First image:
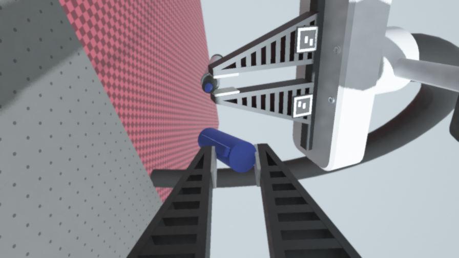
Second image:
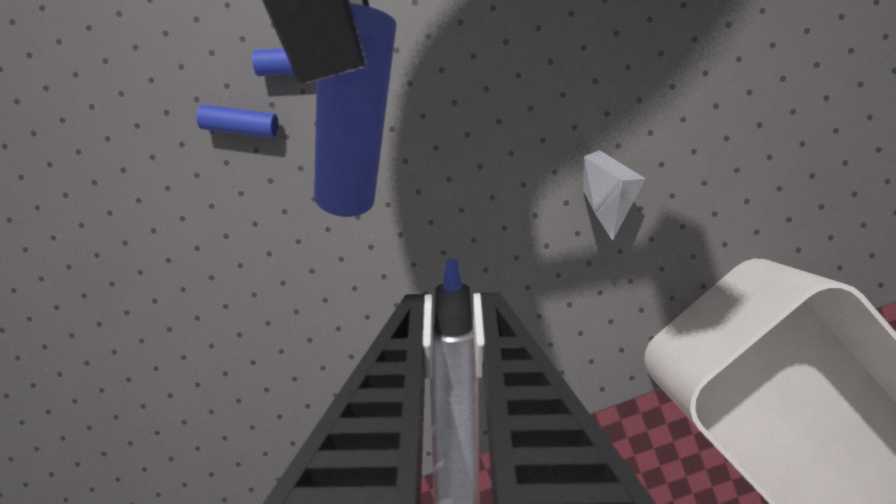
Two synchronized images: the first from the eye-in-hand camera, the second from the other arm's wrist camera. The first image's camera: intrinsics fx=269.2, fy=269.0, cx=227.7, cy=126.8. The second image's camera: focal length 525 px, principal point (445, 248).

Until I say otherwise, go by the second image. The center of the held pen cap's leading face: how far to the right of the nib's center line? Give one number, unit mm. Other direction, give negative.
-25.6

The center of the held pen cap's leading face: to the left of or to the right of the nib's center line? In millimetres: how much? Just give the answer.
Left, 25.6 mm

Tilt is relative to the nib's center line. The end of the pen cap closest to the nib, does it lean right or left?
It leans left.

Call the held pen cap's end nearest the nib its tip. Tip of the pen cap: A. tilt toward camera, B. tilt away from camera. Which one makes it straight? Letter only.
A

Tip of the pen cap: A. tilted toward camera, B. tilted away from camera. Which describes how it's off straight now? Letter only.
B
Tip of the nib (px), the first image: (207, 90)
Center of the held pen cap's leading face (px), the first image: (209, 139)
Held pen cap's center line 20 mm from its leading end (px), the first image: (222, 146)
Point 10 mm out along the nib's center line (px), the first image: (205, 95)
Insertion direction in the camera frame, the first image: [0.03, -0.41, 0.91]
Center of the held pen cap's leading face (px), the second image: (344, 198)
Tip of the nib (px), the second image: (451, 260)
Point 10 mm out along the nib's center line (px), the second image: (451, 221)
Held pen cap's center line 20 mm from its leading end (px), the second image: (350, 126)
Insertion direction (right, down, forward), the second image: [0.02, 0.97, 0.26]
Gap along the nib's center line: 16.3 mm
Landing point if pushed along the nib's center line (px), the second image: (349, 262)
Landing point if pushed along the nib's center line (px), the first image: (211, 128)

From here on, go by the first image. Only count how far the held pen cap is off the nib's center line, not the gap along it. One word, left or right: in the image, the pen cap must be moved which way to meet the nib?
left

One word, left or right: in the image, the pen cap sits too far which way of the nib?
right

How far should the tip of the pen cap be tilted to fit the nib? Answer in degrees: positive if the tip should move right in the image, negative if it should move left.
+22°

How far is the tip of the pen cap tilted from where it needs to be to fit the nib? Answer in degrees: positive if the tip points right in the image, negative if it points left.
-22°
